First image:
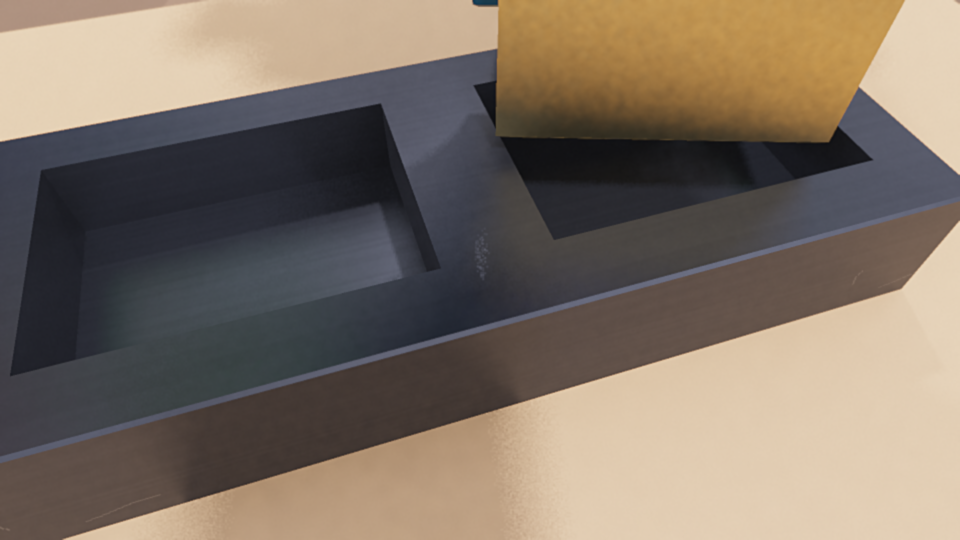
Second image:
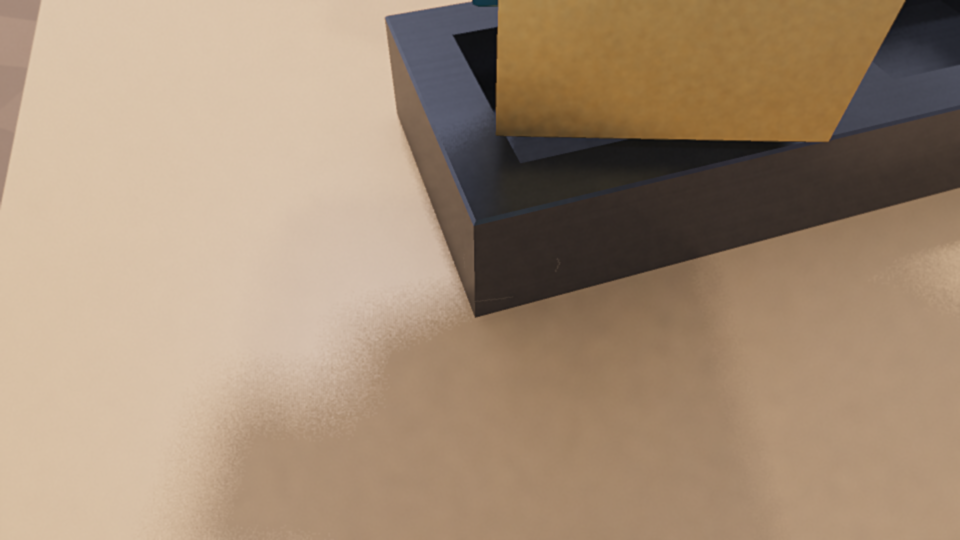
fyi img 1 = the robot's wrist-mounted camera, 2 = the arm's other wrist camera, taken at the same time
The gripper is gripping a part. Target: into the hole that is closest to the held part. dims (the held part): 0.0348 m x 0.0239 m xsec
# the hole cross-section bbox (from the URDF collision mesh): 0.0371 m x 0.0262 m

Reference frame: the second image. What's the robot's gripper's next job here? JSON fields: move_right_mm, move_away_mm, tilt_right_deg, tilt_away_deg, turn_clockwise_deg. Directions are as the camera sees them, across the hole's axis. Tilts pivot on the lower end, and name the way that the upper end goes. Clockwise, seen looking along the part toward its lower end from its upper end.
{"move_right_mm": -2.8, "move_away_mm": 4.9, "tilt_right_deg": 0, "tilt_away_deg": 0, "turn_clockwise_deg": -20}
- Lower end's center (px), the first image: [645, 76]
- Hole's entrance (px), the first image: [661, 120]
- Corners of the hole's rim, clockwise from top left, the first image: [472, 85], [740, 32], [873, 160], [553, 240]
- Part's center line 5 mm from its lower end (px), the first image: [654, 37]
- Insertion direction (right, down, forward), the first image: [0.00, 0.62, 0.78]
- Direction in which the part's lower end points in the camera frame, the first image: [0.00, 0.62, 0.78]
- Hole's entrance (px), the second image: [623, 64]
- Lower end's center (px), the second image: [645, 76]
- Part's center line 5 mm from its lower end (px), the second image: [654, 37]
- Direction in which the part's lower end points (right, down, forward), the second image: [0.00, 0.62, 0.78]
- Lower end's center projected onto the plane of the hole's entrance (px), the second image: [641, 91]
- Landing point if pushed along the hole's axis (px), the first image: [641, 91]
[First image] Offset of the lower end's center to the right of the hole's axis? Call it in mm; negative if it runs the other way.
-3.0
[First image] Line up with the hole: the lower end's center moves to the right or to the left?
Right
